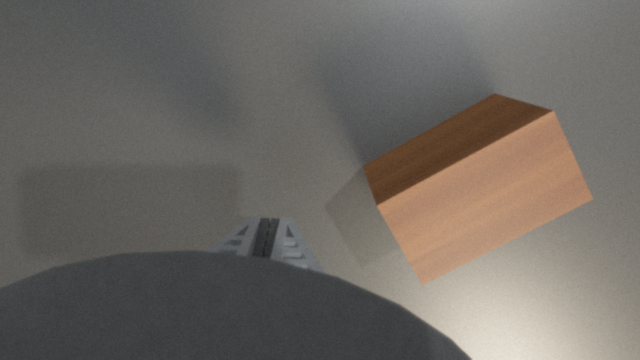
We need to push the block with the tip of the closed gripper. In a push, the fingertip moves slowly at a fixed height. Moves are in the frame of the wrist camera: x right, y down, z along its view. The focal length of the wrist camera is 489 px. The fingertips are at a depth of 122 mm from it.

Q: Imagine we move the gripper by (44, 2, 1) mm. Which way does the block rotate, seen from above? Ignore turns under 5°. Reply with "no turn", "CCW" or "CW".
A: CCW
